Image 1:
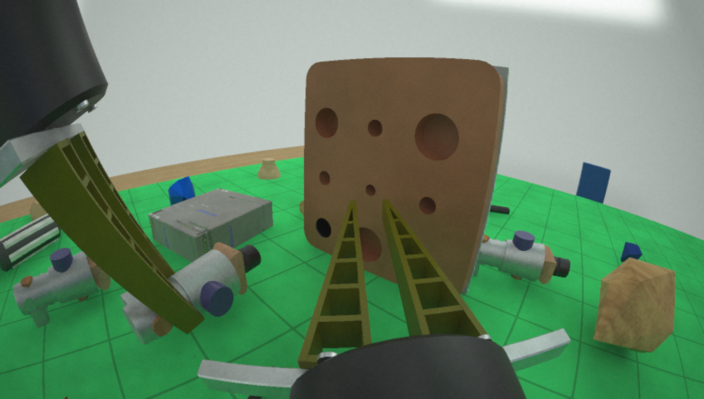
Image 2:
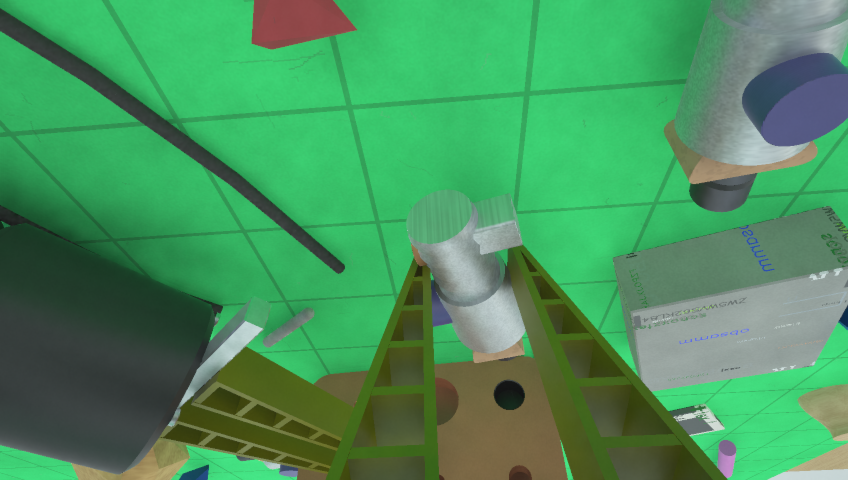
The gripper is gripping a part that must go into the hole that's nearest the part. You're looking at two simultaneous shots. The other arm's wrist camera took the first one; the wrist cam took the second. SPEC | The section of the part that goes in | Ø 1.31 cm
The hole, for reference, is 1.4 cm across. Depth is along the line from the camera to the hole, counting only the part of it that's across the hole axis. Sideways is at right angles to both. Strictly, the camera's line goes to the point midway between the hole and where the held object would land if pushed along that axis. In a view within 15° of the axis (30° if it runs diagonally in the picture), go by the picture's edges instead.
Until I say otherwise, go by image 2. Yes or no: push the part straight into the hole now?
No. Swing the part's back end 10° right, pivoting on its leading end. Move the part 2.7 mm to the far side. Then guide it straight in.
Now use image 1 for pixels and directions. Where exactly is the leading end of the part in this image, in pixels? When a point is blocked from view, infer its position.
(253, 254)
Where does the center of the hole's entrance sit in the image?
(323, 228)
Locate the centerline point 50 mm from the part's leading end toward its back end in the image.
(182, 297)
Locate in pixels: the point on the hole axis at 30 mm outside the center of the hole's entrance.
(291, 242)
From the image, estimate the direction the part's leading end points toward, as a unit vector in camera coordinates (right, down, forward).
[0.47, -0.28, 0.84]
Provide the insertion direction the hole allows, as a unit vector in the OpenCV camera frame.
[0.62, -0.23, 0.75]
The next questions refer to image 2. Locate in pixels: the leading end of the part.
(505, 345)
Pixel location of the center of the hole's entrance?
(509, 394)
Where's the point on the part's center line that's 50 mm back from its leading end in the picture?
(469, 275)
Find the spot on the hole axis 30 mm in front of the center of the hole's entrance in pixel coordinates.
(507, 369)
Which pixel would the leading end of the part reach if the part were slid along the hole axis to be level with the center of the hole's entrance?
(510, 400)
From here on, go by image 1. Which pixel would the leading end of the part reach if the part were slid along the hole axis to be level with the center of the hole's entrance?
(323, 224)
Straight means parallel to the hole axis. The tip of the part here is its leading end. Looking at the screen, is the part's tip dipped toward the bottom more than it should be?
No
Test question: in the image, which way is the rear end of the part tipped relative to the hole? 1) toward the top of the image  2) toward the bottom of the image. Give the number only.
2
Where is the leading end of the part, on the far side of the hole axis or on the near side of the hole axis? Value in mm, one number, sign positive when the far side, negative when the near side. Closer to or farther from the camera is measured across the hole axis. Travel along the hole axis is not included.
-1.4
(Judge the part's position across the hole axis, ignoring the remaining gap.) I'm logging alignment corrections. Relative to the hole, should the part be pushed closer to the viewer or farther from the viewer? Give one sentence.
It should be pushed farther from the viewer.
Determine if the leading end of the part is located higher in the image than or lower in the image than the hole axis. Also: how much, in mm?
higher, 2.3 mm
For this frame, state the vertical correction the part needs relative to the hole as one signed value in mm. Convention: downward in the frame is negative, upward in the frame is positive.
-2.3 mm
